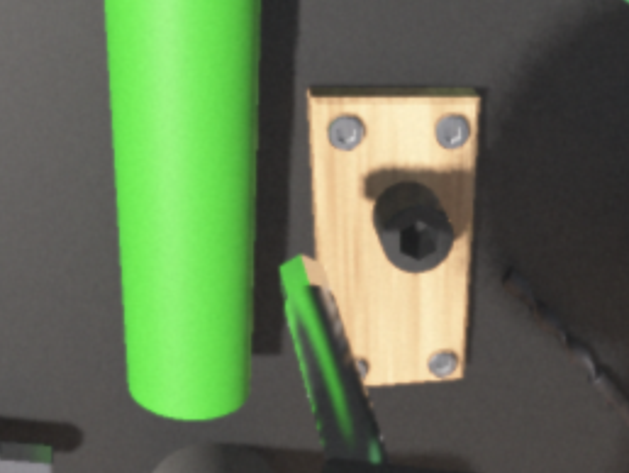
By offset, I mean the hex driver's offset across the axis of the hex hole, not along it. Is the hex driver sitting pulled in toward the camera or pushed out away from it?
Pulled in toward the camera, 13.8 mm.
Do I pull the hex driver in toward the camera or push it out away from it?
Push it out away from the camera, 13.8 mm.
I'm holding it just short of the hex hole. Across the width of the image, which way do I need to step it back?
To the right.
